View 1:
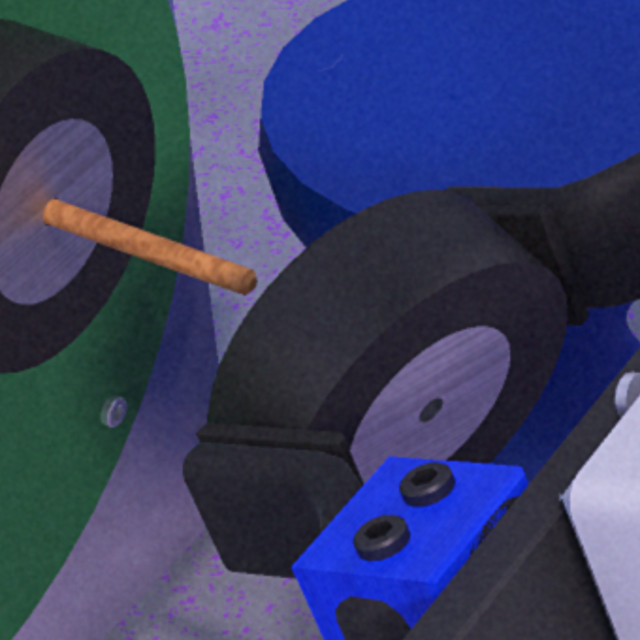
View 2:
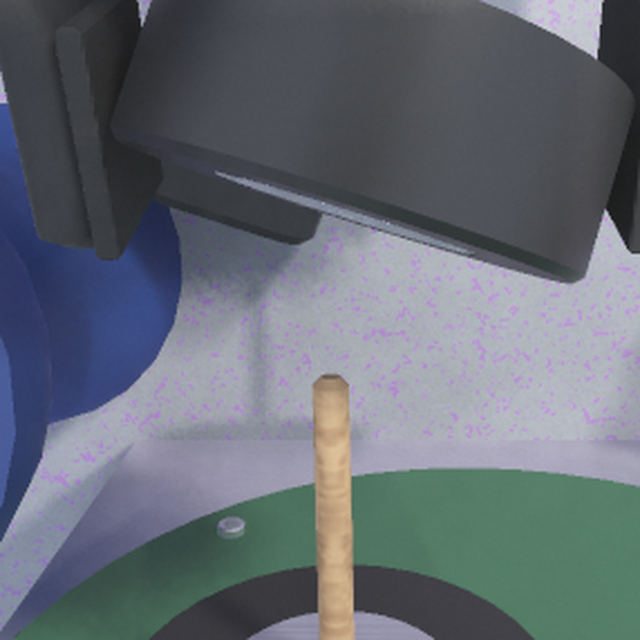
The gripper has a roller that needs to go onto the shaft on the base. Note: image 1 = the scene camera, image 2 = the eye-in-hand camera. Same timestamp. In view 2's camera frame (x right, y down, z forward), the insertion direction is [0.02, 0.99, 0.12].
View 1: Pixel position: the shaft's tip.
[253, 284]
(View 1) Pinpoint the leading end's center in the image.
[349, 331]
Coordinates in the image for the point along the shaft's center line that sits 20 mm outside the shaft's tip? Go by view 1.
[399, 336]
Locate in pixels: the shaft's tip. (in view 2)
[330, 376]
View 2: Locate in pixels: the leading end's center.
[343, 213]
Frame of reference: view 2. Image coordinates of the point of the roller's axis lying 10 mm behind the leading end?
[377, 102]
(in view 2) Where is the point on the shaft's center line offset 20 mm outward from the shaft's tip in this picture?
[324, 145]
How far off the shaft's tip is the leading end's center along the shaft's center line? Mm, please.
14 mm
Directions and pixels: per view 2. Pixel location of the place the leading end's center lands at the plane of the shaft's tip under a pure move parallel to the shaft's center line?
[346, 374]
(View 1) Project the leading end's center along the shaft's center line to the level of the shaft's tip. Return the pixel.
[246, 294]
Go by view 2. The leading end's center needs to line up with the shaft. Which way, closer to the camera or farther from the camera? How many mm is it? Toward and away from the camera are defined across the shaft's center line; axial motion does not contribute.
0 mm
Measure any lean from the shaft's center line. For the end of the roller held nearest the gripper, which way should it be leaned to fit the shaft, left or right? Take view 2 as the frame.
left
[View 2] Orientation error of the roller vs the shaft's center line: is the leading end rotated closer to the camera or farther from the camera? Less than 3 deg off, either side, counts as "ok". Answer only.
closer
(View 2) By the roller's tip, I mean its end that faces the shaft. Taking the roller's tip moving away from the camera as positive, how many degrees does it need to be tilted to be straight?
10°
